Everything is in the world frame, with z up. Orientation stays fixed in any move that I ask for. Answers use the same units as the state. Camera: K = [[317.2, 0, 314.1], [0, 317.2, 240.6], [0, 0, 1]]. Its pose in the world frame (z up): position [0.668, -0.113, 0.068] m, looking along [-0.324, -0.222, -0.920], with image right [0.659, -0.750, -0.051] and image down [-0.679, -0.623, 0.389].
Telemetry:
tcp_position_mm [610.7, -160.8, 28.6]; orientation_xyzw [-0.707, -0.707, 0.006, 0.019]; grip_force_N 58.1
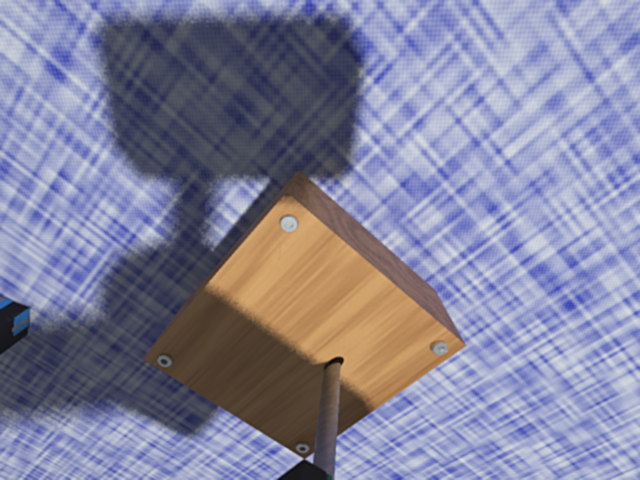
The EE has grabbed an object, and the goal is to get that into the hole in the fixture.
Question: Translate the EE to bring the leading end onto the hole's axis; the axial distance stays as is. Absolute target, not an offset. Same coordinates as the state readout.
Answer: [611.4, -160.8, 28.6]
